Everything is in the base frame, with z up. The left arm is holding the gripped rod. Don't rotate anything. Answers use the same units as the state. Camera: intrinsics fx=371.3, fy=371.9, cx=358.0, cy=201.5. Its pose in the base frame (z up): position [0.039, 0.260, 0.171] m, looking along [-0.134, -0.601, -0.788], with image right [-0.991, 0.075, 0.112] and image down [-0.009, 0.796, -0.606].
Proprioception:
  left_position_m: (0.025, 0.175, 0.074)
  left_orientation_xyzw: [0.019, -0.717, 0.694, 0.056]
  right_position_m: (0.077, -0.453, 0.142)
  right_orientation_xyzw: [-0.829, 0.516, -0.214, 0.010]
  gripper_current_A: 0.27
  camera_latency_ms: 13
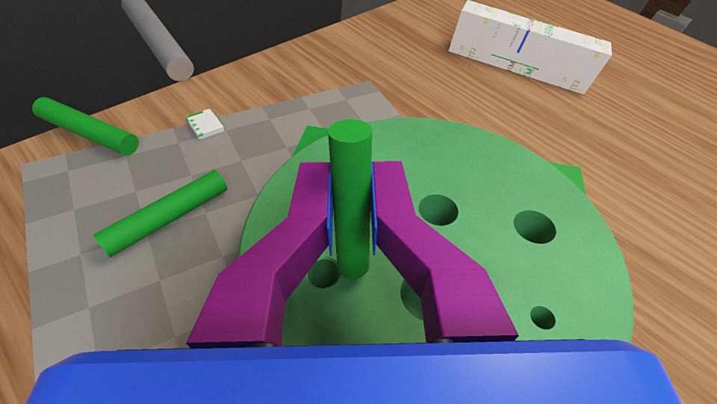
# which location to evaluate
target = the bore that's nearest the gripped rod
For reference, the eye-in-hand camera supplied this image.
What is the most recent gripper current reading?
0.27 A
